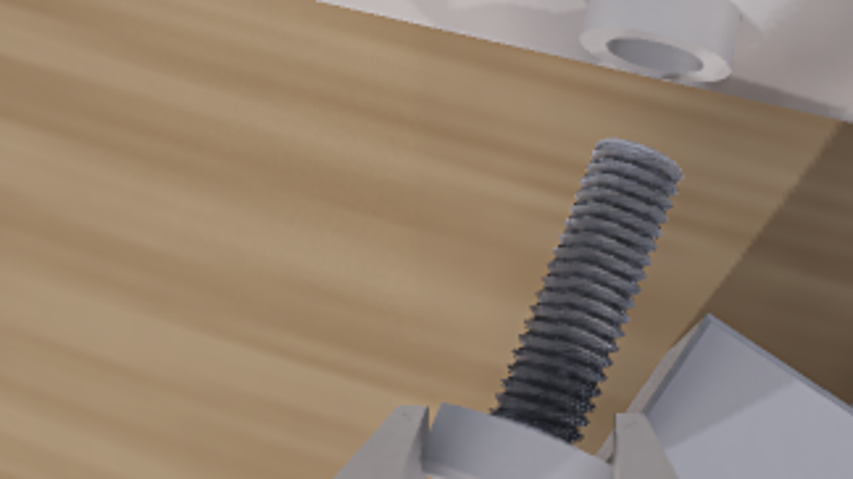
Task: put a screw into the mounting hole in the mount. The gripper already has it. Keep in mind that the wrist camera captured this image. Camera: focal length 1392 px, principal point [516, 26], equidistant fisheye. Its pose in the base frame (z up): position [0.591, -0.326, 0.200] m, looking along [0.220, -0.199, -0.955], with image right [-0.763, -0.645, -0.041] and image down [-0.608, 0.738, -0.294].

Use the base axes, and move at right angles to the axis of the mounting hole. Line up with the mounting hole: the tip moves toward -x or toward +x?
+x
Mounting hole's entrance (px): [654, 55]
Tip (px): [640, 158]
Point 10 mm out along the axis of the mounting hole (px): [628, 169]

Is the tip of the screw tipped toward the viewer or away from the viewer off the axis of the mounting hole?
Away

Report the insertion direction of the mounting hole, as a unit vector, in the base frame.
[0.44, -0.90, 0.00]
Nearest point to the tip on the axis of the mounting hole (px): [631, 156]

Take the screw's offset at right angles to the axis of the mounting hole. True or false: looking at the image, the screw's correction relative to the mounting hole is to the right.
False

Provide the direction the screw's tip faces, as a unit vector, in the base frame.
[0.32, -0.94, -0.10]
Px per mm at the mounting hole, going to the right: 11.8
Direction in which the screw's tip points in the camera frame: [0.37, -0.86, 0.36]

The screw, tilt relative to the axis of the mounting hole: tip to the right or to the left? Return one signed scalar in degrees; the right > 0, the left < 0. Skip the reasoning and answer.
7.4

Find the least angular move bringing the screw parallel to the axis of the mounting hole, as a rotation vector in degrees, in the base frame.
[-5, -3, 7]
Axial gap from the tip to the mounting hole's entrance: 8.9 mm
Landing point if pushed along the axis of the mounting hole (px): [663, 57]
